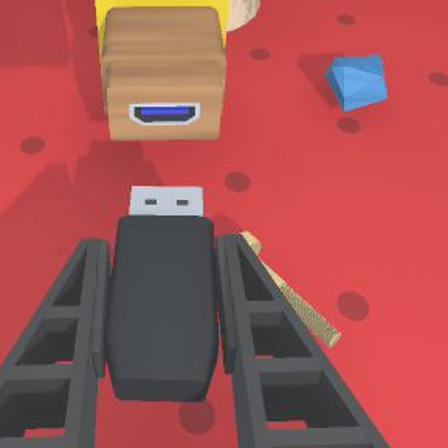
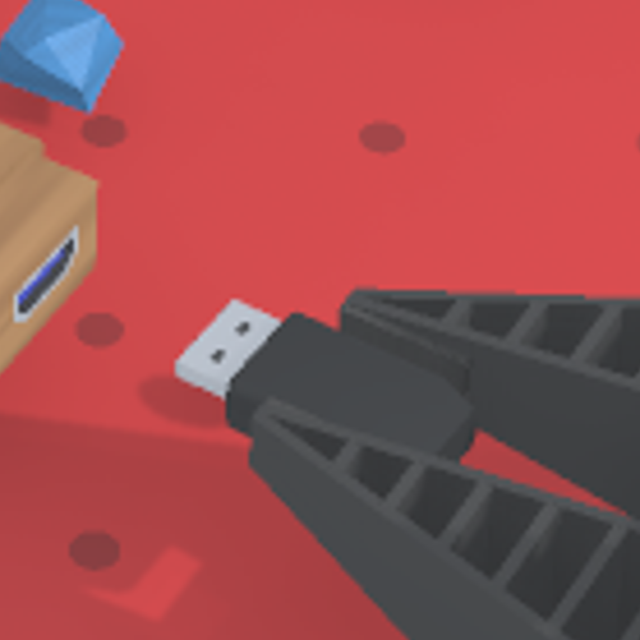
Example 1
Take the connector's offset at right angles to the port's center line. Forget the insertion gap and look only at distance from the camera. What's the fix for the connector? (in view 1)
Move it away from the camera.

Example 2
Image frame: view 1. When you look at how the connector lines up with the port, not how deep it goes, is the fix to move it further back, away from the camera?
Yes

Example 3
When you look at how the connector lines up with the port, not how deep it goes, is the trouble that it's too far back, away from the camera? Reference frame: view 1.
No

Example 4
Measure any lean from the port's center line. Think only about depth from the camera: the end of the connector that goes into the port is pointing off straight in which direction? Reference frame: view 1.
Away from the camera

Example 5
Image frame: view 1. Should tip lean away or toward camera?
toward

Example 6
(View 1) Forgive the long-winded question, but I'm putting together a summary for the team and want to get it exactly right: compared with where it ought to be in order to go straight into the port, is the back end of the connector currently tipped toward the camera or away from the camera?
Toward

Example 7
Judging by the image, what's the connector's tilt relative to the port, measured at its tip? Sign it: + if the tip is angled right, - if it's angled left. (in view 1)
3°
